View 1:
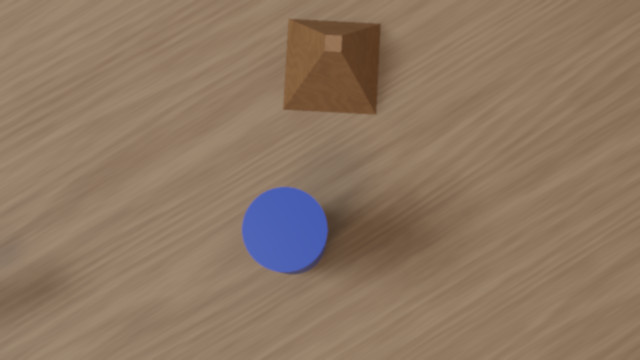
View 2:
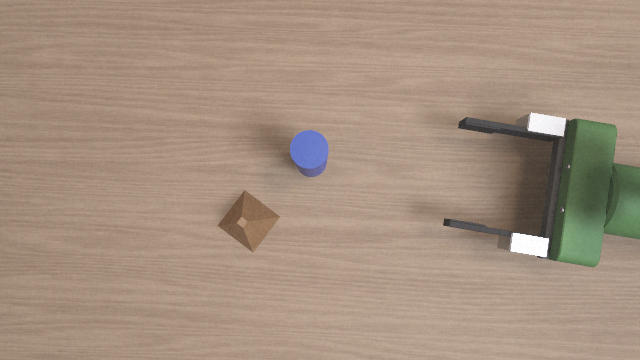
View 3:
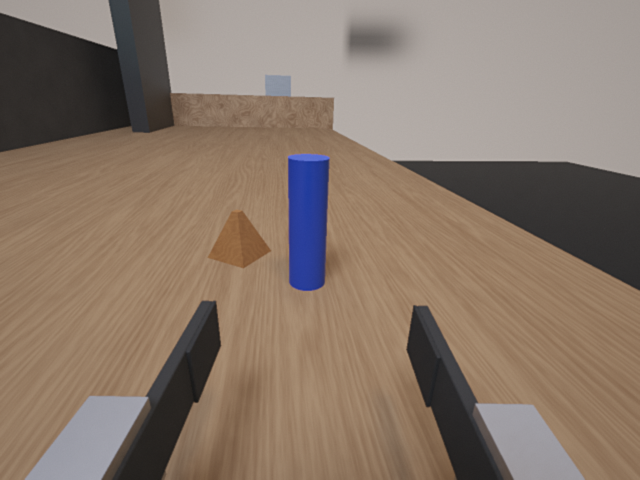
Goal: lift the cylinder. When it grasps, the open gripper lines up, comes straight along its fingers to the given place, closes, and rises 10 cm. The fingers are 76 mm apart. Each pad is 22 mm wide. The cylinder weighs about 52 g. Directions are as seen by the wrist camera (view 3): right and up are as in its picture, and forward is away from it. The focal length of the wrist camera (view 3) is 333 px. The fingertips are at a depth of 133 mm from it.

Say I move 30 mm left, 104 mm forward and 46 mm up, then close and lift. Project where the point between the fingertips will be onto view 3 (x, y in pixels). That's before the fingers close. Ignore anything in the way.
[274, 223]

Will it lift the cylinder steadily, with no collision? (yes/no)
no

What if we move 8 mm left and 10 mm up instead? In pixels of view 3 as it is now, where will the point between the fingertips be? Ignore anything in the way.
[295, 301]

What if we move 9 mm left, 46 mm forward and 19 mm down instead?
[298, 339]

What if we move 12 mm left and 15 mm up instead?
[284, 289]

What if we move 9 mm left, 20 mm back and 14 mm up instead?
[288, 298]
